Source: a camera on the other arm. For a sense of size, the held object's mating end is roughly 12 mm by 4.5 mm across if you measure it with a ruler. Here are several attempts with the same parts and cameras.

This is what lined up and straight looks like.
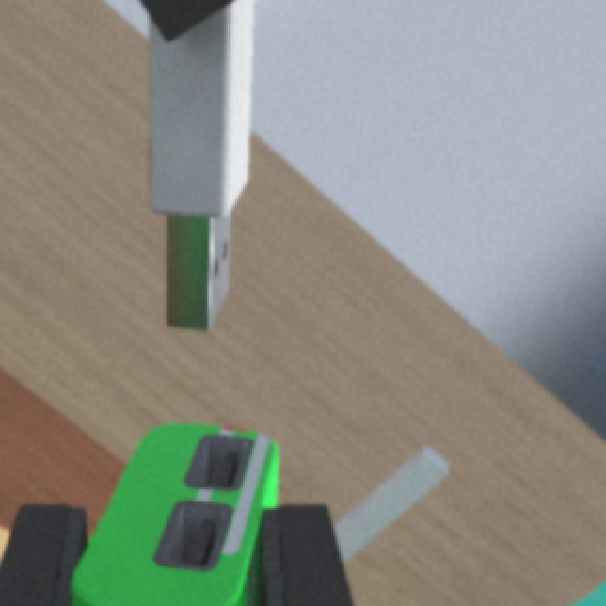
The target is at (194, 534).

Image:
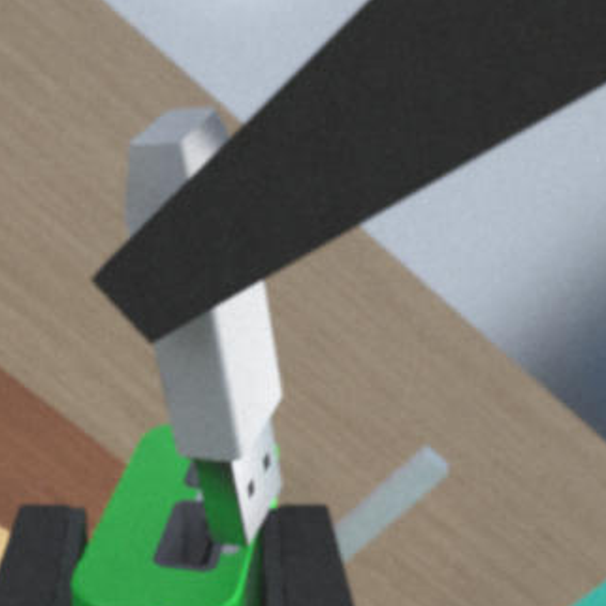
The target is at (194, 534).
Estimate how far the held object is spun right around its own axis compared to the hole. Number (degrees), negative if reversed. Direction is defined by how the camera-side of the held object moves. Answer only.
-12
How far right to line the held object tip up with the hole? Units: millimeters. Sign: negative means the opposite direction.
-6.1
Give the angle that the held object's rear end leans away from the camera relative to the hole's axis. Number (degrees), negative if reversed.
-4
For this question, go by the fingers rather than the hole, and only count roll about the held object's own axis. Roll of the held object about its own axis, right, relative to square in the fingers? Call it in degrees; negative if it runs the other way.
0
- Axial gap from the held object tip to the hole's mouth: 3.1 mm

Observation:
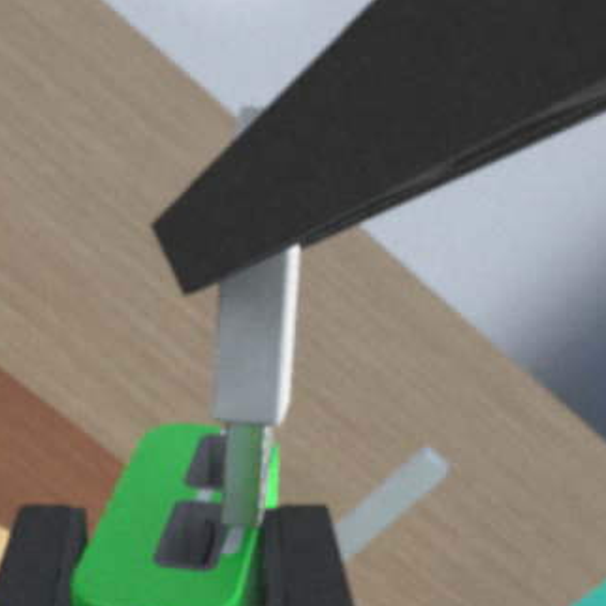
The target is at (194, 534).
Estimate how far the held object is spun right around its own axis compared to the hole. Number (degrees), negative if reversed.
2
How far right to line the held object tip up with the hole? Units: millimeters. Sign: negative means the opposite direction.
-5.8
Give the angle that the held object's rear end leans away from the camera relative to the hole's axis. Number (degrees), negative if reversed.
14
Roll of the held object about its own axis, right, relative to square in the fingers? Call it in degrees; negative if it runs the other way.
33
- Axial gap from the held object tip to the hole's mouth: 1.6 mm

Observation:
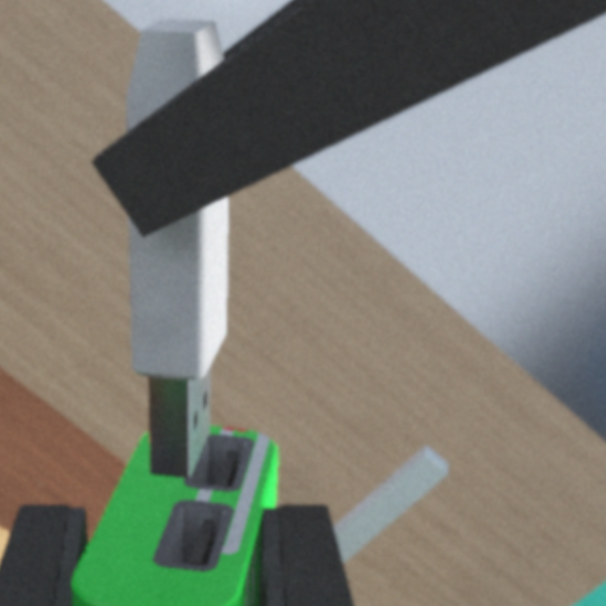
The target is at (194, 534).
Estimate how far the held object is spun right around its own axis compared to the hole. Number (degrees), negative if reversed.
-1
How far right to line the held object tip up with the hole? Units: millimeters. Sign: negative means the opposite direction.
1.7
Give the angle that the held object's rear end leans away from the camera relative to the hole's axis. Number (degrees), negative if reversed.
2
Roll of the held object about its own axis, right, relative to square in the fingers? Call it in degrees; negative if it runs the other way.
0
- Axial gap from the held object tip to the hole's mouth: 10.4 mm

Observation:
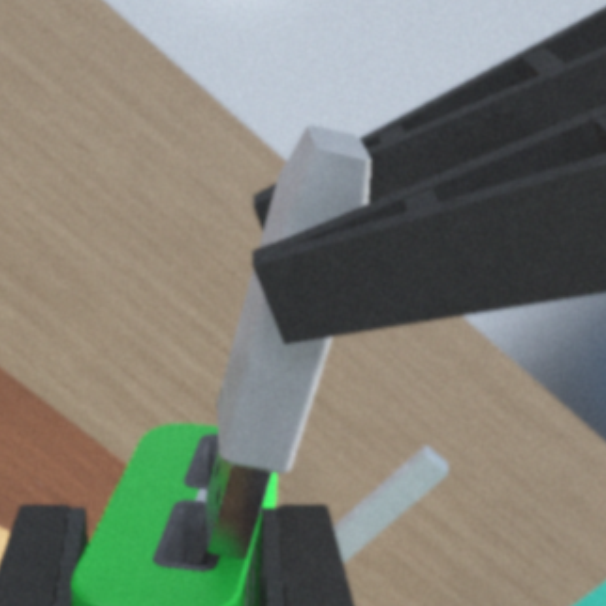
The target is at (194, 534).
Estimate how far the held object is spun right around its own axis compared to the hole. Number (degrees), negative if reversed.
11
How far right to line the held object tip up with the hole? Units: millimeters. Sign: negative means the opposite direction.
-3.5
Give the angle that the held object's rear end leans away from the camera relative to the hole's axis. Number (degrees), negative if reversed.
0
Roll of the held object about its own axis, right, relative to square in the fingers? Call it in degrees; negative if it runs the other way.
3
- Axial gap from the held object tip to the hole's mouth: 1.4 mm

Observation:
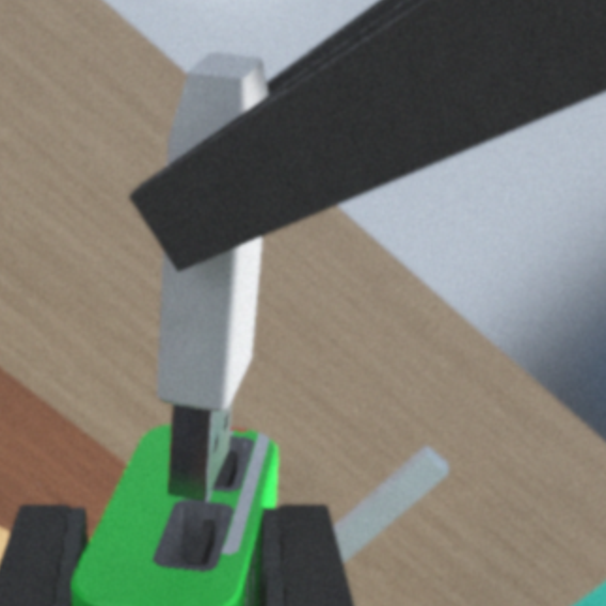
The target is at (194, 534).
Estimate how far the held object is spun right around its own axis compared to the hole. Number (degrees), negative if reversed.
-3
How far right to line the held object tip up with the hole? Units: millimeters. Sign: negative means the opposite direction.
-0.3
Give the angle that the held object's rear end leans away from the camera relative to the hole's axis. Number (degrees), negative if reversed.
-2
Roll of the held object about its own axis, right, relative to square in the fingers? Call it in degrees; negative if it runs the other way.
0
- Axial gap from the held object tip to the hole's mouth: 7.3 mm

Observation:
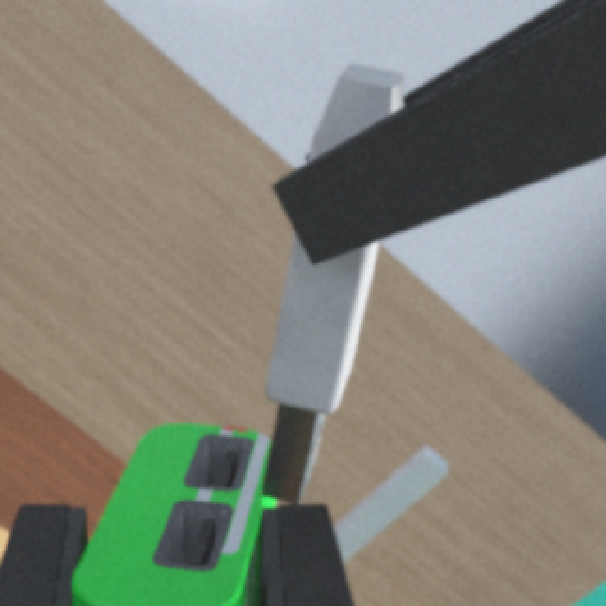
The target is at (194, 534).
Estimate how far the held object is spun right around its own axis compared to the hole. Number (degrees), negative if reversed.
-4
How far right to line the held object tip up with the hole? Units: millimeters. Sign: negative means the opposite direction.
-10.7
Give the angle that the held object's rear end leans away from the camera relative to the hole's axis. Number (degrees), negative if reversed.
1
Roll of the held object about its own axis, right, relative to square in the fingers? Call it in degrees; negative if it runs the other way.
0
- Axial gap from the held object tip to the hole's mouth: 6.5 mm

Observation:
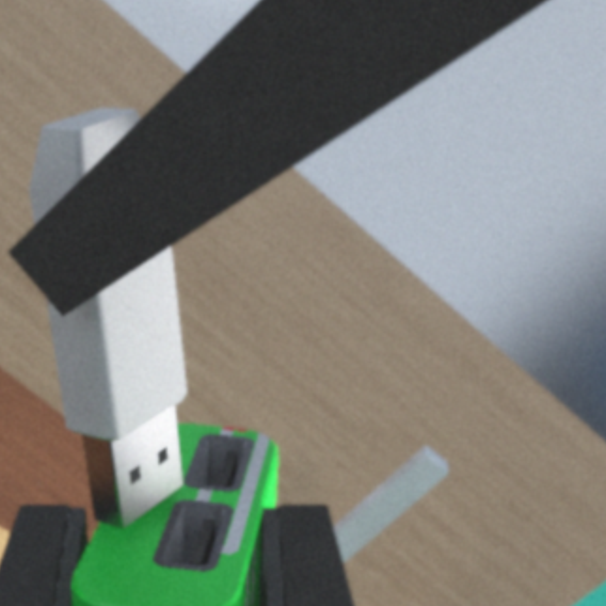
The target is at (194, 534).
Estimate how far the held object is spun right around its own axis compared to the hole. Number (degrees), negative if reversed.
-25
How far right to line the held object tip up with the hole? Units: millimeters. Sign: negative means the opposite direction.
6.5
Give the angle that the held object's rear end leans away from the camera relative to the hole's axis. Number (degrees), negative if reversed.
2
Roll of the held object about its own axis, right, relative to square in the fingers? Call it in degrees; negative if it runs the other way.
-21
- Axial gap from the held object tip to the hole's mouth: 0.6 mm
